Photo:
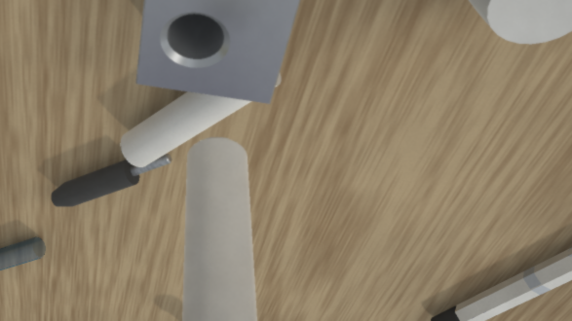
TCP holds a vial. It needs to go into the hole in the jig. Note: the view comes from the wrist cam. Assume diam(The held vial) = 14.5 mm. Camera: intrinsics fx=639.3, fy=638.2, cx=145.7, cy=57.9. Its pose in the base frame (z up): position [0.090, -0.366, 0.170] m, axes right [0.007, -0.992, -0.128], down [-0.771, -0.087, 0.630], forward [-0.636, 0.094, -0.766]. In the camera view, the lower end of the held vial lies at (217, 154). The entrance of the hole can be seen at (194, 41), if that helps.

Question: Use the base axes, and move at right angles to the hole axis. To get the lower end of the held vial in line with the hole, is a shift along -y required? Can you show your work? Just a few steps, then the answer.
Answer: Move right ≈ -8.1 mm, along [0.00, -1.00, 0.00]
Move farther from the camera ≈ -9.0 mm, along [-1.00, 0.00, 0.00]
y: -8.1 × -1.0 + -9.0 × 0.0 = 8.1 mm
=> No
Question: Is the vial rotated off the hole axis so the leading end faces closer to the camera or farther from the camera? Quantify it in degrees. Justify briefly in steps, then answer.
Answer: If it were straight, the vial would be seen about 48° from end-on
It's seen about 50° from end-on
Its rear end leans 50 - 48 = 2° farther from the camera, so its leading end points closer to the camera
=> 2° closer
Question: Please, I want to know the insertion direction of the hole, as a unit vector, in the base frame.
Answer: [0.00, 0.00, -1.00]
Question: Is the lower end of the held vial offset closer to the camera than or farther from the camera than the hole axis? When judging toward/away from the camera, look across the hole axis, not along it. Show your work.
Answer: Leading end at (217, 154), hole at (194, 41)
Gap along the axis ≈ 32.7 mm
Pushed straight in, it lands at (222, 68)
Its miss has a component of 25.1 px farther from the camera
Scale that way ≈ 2.79 px/mm
Offset = 25.1 / 2.79 = 9.0 mm
=> Farther
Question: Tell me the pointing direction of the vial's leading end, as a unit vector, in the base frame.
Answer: [0.04, 0.06, -1.00]
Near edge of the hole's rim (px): (196, 17)
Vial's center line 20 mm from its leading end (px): (218, 225)
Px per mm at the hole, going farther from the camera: 2.9
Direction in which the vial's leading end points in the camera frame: [0.07, -0.66, 0.74]
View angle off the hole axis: 38°
